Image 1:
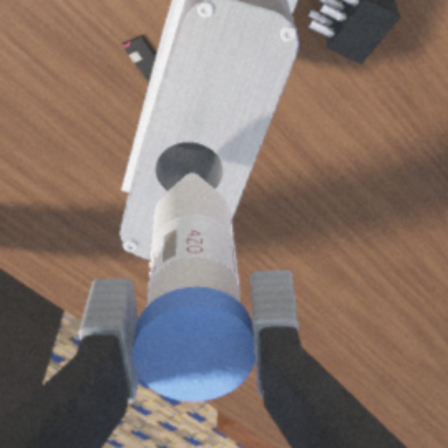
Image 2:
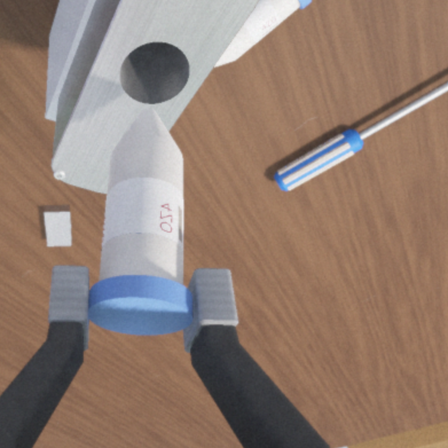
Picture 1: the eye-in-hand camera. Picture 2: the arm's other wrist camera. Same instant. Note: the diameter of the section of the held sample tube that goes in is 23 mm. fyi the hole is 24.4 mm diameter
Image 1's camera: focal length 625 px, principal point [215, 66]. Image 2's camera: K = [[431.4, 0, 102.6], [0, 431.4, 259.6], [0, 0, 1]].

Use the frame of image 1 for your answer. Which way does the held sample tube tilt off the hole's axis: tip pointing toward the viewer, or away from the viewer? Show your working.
If it were straight, the held sample tube would be seen about 35° from end-on
It's seen about 31° from end-on
Its tail end leans 35 - 31 = 4° toward the viewer, so its tip points away from the viewer
Final answer: away
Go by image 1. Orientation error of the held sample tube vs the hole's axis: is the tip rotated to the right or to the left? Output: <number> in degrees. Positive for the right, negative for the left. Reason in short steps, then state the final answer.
Tip at [192, 180]
50 mm back along its center line: [193, 282]
If it were straight, that would be at [182, 293]
The difference has a component of 10.2 px to the right
At about 3.85 px/mm, that's 10.2 / 3.85 = 2.6 mm
Its tail end leans asin(2.6 / 50) = 3° that way, so its tip points to the left
Final answer: -3
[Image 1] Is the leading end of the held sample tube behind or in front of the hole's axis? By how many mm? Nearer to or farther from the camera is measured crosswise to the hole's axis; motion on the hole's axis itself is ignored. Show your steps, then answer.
Image 1: tip at [192, 180], hole at [189, 170]
Image 2: tip at [148, 114], hole at [154, 75]
Let g be the gap along the axis, d the offset away from image 1's camera, and s the offset to the right in image 1
s ≈ 1.2 mm
In image 1 it looks 3.2 mm out along the axis: 0.57 g + 0.82 d = 3.2
In image 2 it looks 12.2 mm out along the axis: 0.58 g - 0.77 d - 0.28 s = 12.2
Solving: g = 13.9 mm, d = -5.8 mm
Final answer: in front, 5.8 mm
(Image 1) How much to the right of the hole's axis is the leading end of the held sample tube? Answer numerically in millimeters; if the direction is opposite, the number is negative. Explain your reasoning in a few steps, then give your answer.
Tip at [192, 180], hole at [189, 170]
Gap along the axis ≈ 14.0 mm
Pushed straight in, it lands at [193, 157]
Its miss has a component of 3.5 px to the right
Scale that way ≈ 2.81 px/mm
Offset = 3.5 / 2.81 = 1.2 mm
Final answer: 1.2
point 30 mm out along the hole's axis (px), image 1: [184, 225]
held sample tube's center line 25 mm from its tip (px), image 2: [145, 171]
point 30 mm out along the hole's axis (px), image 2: [159, 135]
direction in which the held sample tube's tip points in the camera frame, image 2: [0.08, -0.88, 0.47]
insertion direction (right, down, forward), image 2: [0.01, -0.85, 0.53]
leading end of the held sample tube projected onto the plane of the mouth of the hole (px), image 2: [146, 88]
